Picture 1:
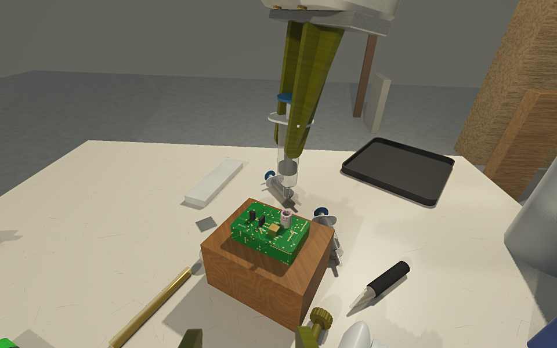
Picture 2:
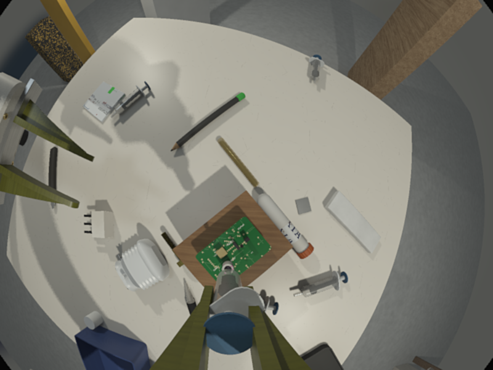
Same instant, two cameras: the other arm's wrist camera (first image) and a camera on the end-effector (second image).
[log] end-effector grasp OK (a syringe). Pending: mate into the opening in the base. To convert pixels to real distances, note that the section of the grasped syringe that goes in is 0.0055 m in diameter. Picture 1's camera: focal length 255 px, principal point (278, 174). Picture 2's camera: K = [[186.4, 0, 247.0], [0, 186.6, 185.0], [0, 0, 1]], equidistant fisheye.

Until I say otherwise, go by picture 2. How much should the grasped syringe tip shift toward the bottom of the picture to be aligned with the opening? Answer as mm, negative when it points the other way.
0.9
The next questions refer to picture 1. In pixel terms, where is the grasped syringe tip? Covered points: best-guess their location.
(286, 197)
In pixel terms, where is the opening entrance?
(286, 213)
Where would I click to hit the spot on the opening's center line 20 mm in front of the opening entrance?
(287, 194)
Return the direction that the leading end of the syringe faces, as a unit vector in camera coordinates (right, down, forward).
[-0.03, 0.84, 0.54]
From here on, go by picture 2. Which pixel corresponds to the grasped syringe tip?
(228, 273)
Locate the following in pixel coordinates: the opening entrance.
(227, 269)
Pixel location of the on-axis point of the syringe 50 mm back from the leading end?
(228, 300)
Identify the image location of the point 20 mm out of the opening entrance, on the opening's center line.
(227, 276)
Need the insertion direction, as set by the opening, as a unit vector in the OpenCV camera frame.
[-0.10, 0.18, 0.98]
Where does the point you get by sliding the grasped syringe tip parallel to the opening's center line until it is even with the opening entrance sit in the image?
(228, 268)
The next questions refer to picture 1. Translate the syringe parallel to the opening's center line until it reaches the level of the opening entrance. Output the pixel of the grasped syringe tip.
(285, 212)
